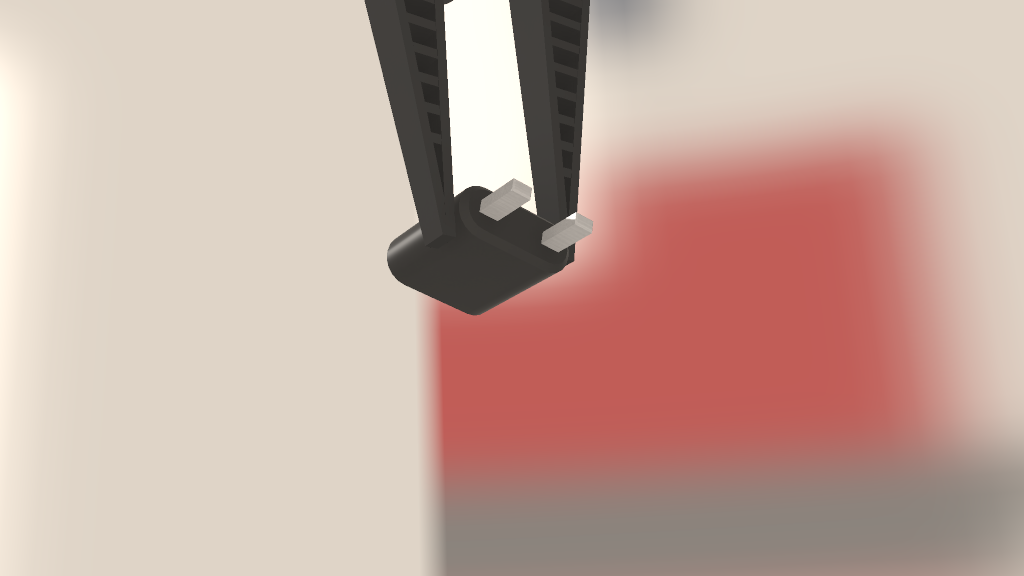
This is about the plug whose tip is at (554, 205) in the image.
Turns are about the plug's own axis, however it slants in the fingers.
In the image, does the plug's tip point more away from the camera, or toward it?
toward

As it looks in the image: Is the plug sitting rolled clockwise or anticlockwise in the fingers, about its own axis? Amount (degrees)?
clockwise, 15°

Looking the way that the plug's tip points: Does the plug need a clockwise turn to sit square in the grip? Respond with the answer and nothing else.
yes

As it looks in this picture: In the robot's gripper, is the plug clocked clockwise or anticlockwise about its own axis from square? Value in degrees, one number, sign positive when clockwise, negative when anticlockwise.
+15

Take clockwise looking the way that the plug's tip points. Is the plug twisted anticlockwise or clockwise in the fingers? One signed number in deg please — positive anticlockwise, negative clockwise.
+15
